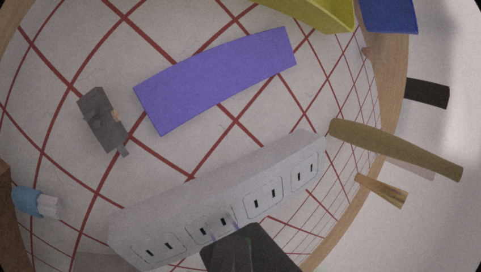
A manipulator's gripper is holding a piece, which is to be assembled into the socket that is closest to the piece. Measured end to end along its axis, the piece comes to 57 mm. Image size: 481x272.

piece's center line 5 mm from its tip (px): (221, 226)
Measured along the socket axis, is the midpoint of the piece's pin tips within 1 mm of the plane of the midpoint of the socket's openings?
yes
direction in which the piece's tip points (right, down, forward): [-0.47, -0.32, 0.82]
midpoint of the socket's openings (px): (213, 226)
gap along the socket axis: 0.0003 m
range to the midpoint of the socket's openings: 9.8 cm
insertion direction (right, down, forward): [-0.47, -0.28, 0.84]
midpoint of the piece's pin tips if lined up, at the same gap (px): (213, 227)
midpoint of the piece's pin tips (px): (217, 220)
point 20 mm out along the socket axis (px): (228, 253)
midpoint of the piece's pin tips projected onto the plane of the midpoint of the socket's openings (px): (217, 220)
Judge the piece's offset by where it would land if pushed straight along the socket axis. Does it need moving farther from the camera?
Yes.
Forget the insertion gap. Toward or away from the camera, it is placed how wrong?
Too much toward the camera
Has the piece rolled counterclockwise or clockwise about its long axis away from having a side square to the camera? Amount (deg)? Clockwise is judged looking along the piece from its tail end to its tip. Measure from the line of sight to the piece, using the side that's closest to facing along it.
2.0 degrees clockwise
